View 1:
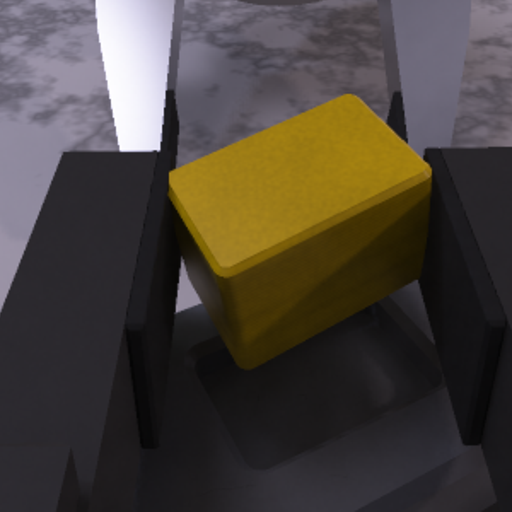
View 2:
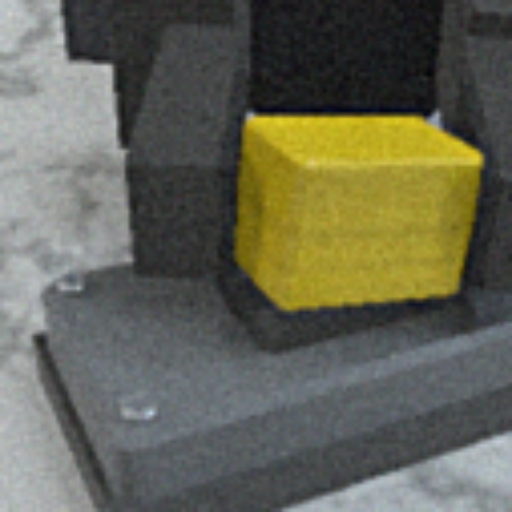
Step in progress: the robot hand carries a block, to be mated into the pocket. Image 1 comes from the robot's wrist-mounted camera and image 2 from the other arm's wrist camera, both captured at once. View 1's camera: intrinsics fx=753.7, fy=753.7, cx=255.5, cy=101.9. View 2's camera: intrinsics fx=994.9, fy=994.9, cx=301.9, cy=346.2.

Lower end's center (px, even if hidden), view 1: (305,274)
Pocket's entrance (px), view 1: (317,364)
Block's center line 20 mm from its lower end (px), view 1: (295,185)
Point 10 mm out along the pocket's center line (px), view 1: (320,315)
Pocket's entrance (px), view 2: (328,290)
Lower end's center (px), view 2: (342,275)
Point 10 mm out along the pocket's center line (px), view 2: (332,241)
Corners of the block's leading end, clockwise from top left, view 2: (231,256), (392,246), (453,294), (282,310)
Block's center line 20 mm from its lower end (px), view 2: (364,154)
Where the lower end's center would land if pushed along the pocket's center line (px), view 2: (338,323)
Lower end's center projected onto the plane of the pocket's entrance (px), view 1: (303,319)
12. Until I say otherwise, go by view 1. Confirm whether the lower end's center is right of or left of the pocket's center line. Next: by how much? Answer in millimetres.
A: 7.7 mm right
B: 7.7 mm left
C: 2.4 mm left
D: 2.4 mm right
C
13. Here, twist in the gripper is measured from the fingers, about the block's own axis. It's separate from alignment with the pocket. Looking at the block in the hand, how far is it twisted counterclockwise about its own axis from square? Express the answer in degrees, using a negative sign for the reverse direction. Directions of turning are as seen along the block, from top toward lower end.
27
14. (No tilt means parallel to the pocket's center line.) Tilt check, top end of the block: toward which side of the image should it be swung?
Right
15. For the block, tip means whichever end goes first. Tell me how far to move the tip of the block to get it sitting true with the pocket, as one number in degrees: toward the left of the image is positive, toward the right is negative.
5°
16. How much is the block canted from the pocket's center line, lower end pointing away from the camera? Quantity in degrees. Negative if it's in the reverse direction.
11
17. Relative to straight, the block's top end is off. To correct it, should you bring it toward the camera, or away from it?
away
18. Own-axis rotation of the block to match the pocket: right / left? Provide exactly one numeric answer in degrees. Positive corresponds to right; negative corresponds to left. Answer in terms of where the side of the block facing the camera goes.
0
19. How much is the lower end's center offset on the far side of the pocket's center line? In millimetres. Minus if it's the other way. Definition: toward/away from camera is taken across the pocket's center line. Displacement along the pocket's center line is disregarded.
8.8
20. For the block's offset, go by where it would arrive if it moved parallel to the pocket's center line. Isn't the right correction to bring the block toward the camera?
Yes
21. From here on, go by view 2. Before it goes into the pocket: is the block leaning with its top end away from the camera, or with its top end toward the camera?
away
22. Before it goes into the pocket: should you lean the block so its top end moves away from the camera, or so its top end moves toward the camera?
toward
